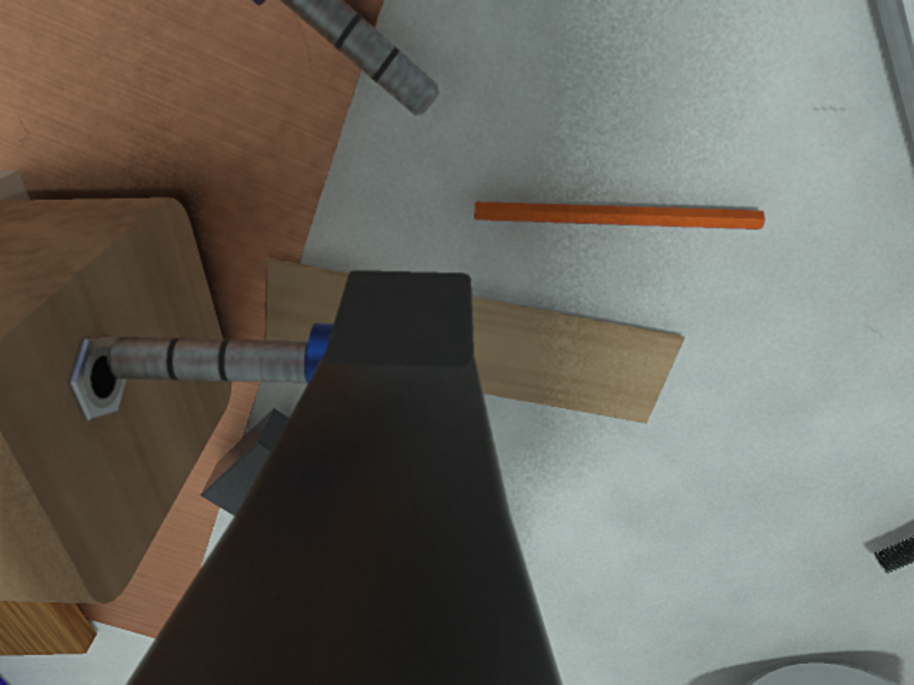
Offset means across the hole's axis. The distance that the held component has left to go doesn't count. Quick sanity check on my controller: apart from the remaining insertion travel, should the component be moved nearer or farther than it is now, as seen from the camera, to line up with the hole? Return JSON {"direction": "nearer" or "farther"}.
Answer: {"direction": "farther"}

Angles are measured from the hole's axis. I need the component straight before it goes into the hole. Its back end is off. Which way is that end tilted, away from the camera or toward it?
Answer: Away from the camera.

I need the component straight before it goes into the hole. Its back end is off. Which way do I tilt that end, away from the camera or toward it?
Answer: Toward the camera.

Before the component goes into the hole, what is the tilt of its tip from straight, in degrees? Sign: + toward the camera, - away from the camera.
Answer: +5.3°

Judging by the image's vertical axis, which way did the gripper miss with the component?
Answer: Up
